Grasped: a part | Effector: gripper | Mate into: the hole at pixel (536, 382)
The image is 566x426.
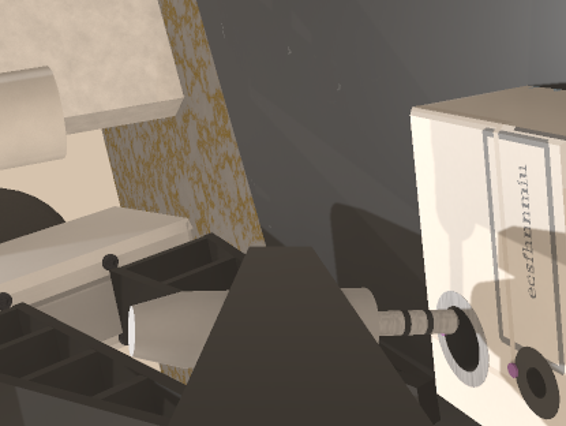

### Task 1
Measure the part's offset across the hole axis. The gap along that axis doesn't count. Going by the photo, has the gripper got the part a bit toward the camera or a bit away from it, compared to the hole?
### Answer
A bit away from the camera, 15.6 mm.

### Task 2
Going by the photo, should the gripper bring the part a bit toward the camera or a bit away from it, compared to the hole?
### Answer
A bit toward the camera, 15.6 mm.

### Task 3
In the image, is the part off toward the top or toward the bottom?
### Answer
Top

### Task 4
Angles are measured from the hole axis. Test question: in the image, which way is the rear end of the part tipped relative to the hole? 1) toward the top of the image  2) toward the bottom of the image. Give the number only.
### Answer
1

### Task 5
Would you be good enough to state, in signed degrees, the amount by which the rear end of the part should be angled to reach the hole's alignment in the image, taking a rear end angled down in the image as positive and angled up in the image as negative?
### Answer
+11.9°
